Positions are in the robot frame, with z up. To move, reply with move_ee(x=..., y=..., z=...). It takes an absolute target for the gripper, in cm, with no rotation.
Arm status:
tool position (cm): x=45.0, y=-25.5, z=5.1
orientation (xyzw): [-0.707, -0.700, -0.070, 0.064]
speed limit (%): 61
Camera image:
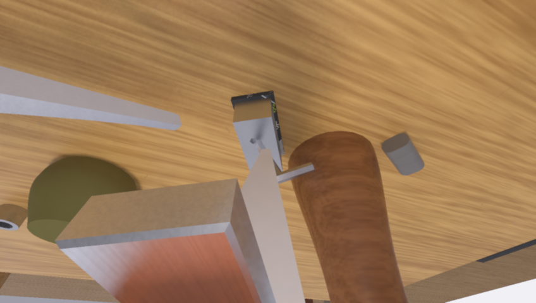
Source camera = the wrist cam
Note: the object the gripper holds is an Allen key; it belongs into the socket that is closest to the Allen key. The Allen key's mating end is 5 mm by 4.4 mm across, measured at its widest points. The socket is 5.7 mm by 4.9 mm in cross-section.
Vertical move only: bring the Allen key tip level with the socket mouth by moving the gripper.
move_ee(x=45.0, y=-25.5, z=4.9)

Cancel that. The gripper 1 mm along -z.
move_ee(x=45.0, y=-25.5, z=5.0)
